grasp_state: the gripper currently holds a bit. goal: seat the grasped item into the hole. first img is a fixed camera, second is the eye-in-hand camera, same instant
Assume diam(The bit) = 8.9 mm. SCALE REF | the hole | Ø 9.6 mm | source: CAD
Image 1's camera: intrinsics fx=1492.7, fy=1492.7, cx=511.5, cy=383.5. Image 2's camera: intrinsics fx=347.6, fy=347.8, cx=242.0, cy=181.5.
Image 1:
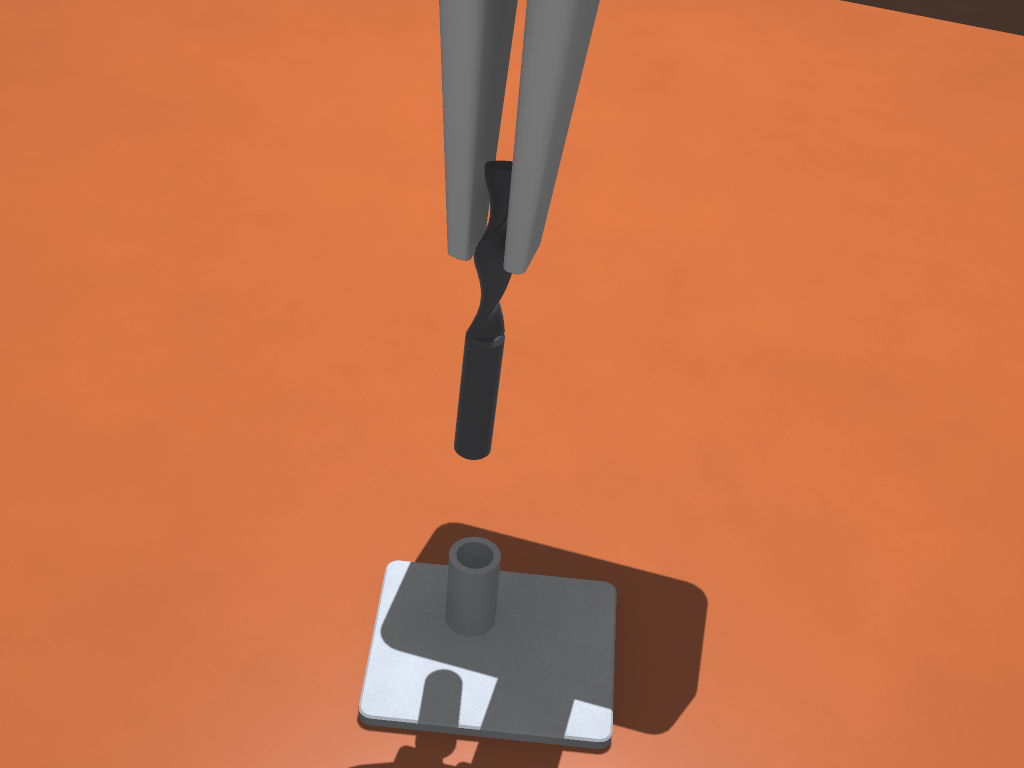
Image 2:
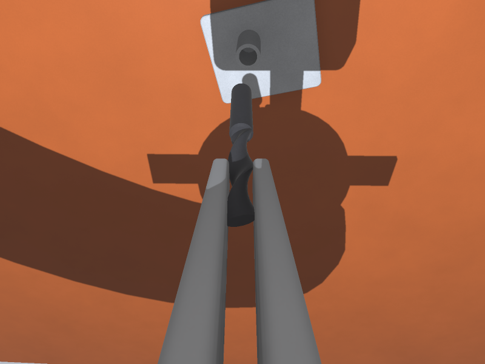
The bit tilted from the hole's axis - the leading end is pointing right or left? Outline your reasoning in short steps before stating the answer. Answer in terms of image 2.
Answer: Leading end at (241, 91)
50 mm back along its center line: (241, 157)
If it were straight, that would be at (235, 157)
The difference has a component of 5.4 px right
At about 2.96 px/mm, that's 5.4 / 2.96 = 1.8 mm
Its back end leans asin(1.8 / 50) = 2° that way, so its leading end points left
=> left
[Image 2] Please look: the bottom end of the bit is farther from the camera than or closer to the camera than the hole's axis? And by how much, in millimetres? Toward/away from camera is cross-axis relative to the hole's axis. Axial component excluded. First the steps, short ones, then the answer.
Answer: Image 2: leading end at (241, 91), hole at (248, 56)
Image 1: leading end at (472, 449), hole at (474, 555)
Let g be the gap along the axis, d the offset away from image 2's camera, and s the offset to the right in image 2
s ≈ -1.9 mm
In image 2 it looks 15.0 mm out along the axis: 0.35 g + 0.94 d + 0.01 s = 15.0
In image 1 it looks 24.9 mm out along the axis: 0.7 g - 0.68 d - 0.24 s = 24.9
Solving: g = 37.0 mm, d = 2.2 mm
=> farther, 2.2 mm
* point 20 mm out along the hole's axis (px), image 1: (479, 498)
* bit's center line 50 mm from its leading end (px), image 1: (491, 280)
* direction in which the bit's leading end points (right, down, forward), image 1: [-0.10, 0.76, 0.64]
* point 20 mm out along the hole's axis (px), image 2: (247, 72)
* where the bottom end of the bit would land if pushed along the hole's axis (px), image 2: (244, 60)
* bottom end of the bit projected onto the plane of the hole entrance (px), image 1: (464, 558)
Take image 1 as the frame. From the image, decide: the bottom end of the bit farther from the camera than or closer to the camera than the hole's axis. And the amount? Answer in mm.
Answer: closer, 1.5 mm
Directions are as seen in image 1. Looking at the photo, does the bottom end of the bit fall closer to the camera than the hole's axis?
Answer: yes
